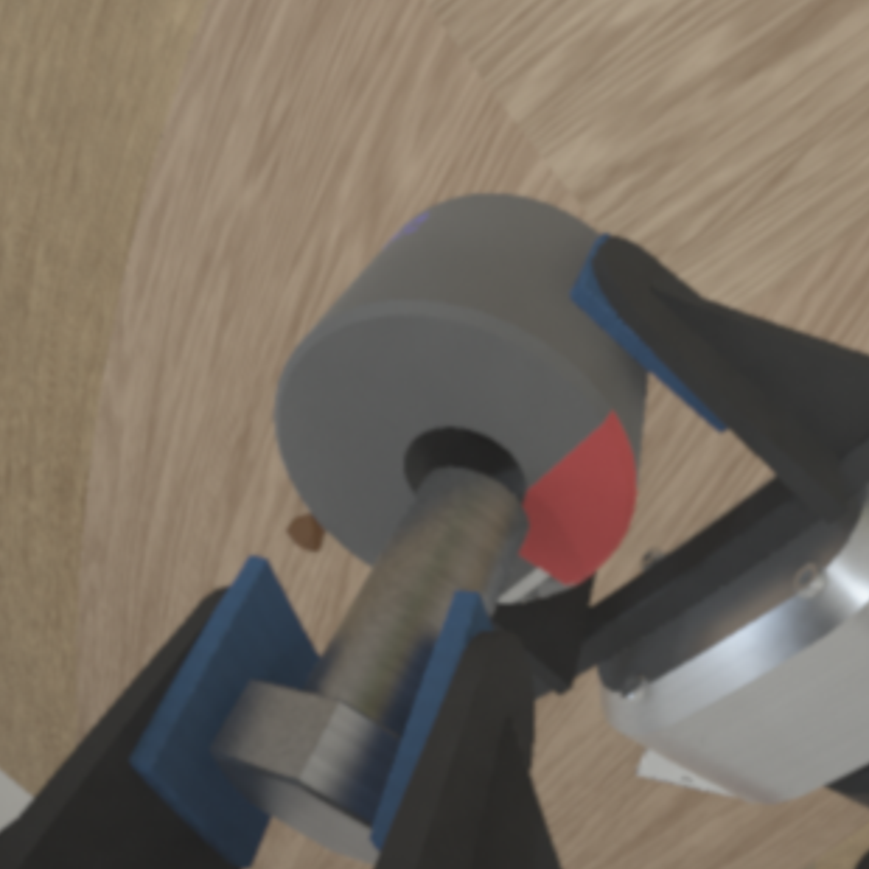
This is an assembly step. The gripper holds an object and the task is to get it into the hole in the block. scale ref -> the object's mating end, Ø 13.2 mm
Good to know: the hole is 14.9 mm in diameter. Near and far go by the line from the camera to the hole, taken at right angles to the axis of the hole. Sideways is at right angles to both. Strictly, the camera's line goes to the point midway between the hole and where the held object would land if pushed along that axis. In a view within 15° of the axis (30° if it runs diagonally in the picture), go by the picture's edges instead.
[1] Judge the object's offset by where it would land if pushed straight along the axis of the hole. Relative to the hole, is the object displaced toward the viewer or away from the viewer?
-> Away from the viewer
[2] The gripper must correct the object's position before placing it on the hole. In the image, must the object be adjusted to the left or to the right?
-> To the left
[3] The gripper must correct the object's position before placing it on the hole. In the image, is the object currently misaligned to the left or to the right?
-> To the right
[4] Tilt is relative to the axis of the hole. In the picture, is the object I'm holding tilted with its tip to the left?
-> No
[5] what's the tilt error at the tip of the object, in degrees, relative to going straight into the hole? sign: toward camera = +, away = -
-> +11°
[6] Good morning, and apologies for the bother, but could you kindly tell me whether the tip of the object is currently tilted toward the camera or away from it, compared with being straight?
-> Toward
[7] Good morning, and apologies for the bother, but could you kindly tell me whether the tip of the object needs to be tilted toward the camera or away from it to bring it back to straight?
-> Away
